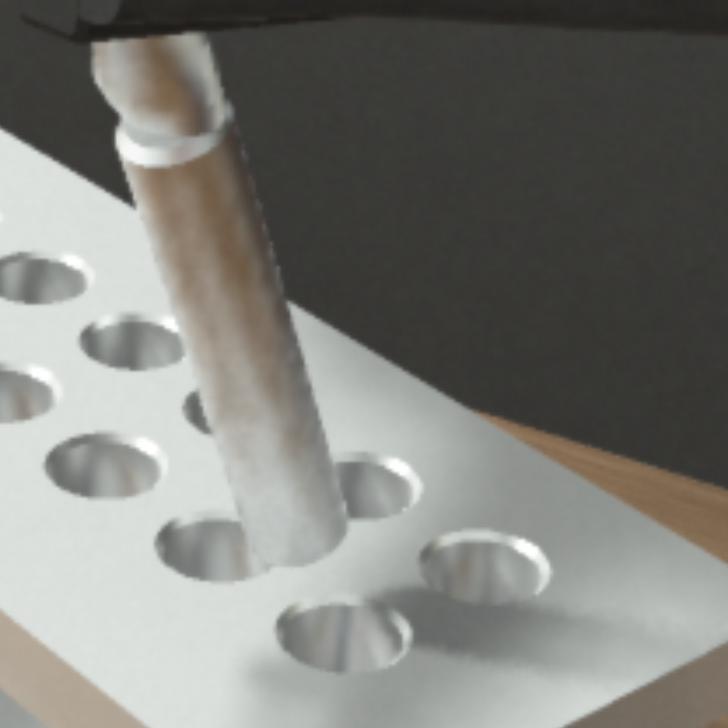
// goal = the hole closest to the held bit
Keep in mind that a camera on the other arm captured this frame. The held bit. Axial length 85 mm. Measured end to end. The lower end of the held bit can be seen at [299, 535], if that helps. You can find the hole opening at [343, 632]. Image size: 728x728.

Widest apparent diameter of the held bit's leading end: 83 px
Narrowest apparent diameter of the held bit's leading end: 60 px
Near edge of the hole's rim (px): [341, 668]
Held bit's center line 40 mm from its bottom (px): [163, 90]
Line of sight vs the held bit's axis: 43 deg
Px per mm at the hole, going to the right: 14.2
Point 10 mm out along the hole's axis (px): [352, 514]
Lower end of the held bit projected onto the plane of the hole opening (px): [295, 605]
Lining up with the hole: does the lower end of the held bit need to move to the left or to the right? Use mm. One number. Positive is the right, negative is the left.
3.5
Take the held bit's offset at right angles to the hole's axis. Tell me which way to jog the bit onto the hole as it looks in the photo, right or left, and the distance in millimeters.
Right, 3.5 millimeters
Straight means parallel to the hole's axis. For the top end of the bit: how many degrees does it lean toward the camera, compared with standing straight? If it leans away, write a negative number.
+15°
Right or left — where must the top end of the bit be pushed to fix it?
It must be pushed to the right.
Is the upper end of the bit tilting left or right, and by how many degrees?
Left, 14 degrees
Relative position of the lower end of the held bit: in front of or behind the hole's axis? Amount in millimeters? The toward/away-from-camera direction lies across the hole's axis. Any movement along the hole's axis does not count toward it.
Behind, 2.9 mm
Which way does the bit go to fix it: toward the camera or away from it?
Toward the camera, 2.9 mm.
